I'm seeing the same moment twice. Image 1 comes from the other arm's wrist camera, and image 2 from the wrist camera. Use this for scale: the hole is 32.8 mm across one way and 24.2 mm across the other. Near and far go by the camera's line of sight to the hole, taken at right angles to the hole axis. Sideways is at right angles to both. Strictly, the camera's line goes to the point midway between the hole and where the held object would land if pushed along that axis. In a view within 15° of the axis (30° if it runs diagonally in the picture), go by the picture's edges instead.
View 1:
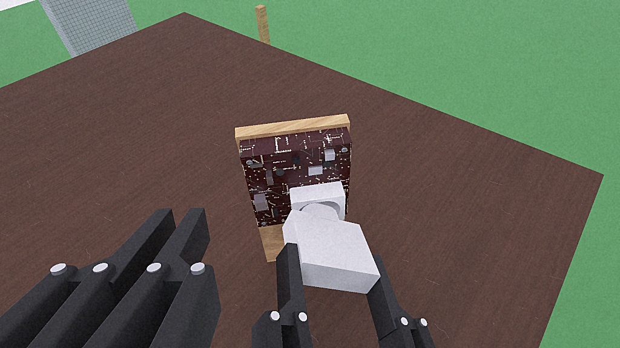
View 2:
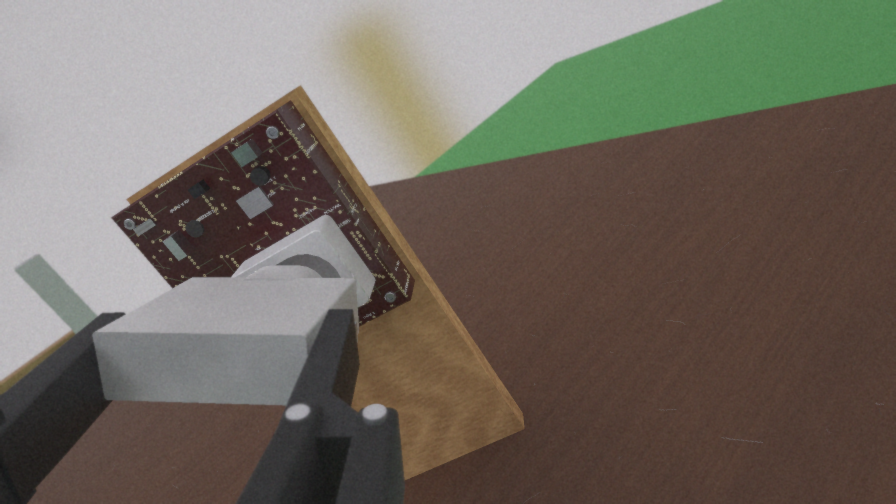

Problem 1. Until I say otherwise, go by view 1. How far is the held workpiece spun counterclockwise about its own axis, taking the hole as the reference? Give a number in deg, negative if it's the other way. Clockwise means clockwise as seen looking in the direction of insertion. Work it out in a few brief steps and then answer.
Across its leading end, its midline runs from (301, 210) to (333, 217)
Matched to the hole, that would run from (300, 217) to (335, 211)
So it's rolled about 29° clockwise
So: -29
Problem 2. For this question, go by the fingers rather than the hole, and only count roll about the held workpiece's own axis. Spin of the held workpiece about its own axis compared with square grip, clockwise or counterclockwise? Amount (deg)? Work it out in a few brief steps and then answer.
Across its leading end, its midline runs from (301, 210) to (333, 217)
Square in the fingers, that would run from (301, 210) to (333, 217)
So it's rolled about 0°
So: 0°
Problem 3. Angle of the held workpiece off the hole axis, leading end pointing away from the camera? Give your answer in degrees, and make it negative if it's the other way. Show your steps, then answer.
Leading end at (318, 214)
50 mm back along its center line: (333, 266)
If it were straight, that would be at (330, 275)
The difference has a component of 6.5 px closer to the camera
At about 0.73 px/mm, that's 6.5 / 0.73 = 8.9 mm
Its rear end leans asin(8.9 / 50) = 10° that way, so its leading end points farther from the camera
So: 10
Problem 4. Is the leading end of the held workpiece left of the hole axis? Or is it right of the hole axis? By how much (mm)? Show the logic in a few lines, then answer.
Leading end at (318, 214), hole at (319, 212)
Gap along the axis ≈ 3.3 mm
Pushed straight in, it lands at (317, 210)
Its miss has a component of 1.3 px left
Scale that way ≈ 1.32 px/mm
Offset = 1.3 / 1.32 = 1.0 mm
So: Left, 1.0 mm
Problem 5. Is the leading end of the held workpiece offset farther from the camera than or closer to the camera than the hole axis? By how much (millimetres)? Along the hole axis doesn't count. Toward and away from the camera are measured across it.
Closer, 2.3 mm
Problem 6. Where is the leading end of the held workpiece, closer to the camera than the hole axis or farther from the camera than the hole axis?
Closer
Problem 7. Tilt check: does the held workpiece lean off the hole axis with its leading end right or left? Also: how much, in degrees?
Left, 3°
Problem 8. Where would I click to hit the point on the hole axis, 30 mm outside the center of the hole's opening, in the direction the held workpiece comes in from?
(326, 245)
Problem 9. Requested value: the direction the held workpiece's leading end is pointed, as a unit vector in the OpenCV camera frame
[-0.17, -0.58, 0.80]
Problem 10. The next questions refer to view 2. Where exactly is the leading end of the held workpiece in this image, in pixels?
(289, 292)
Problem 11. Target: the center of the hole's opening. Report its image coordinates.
(298, 291)
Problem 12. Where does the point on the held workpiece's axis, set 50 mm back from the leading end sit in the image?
(220, 352)
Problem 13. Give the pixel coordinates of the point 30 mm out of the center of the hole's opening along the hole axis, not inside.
(271, 338)
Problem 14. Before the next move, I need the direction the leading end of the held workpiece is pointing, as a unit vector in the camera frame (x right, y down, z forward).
[0.11, -0.25, 0.96]
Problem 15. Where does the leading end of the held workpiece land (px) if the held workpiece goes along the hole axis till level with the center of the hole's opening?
(292, 288)
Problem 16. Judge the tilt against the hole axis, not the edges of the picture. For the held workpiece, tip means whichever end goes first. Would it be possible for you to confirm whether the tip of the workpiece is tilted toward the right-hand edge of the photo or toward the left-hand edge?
It is tilted toward the right-hand edge.
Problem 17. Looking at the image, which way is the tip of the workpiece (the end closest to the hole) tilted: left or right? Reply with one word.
right
